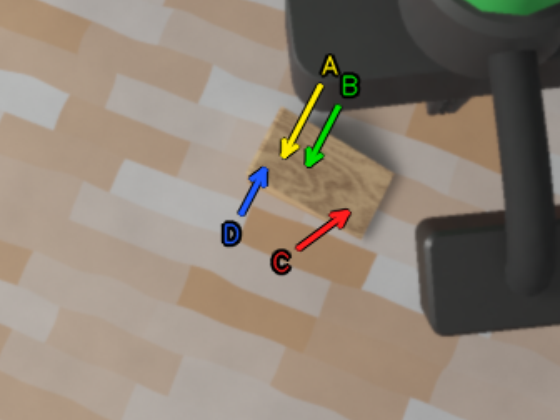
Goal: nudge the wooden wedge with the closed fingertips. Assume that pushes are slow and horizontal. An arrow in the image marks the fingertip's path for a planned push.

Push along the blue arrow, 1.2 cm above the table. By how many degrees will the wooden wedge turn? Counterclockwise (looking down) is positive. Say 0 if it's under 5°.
-20
